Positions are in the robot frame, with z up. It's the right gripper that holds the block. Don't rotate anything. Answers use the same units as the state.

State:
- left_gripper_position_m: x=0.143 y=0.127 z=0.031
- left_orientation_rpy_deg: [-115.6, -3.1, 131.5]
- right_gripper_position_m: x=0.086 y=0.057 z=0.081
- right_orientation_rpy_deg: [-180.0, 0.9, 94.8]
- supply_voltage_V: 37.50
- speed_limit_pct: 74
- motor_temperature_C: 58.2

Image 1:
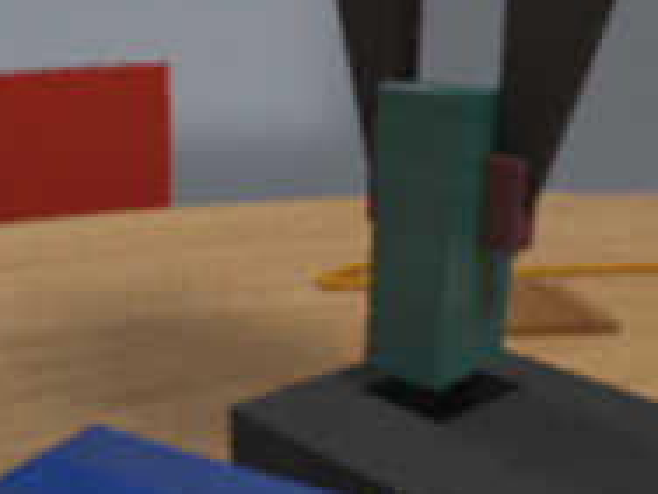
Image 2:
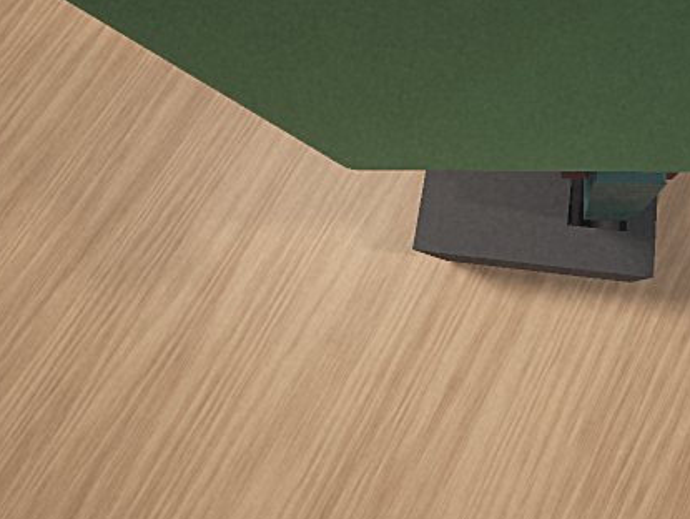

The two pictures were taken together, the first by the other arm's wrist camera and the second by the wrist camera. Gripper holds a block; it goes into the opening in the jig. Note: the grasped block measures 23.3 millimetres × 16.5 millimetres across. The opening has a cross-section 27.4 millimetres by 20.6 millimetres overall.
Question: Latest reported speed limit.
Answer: 74%

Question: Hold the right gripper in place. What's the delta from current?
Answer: x=0.000 y=0.000 z=0.000
